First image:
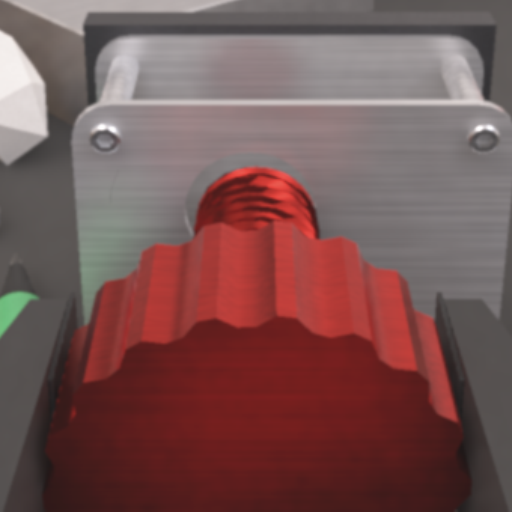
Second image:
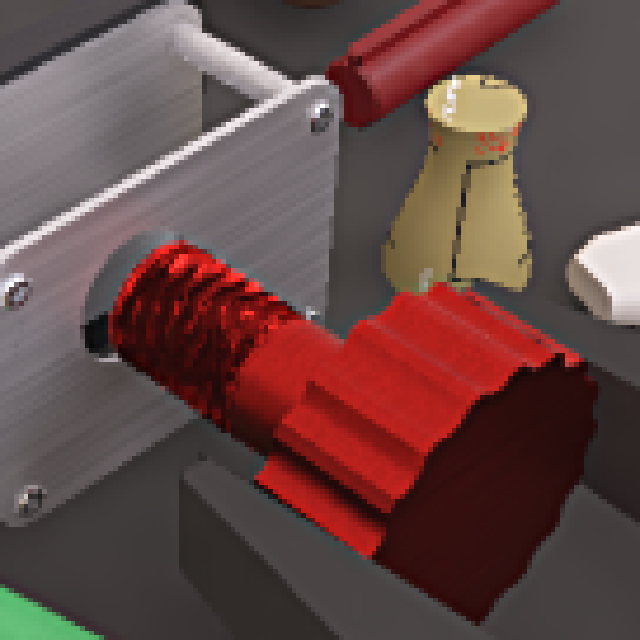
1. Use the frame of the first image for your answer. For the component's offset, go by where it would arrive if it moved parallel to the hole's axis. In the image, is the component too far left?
No
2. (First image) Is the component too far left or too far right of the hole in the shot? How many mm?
Right, 1.0 mm
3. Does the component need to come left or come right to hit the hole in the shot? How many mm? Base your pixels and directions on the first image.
Left, 1.0 mm
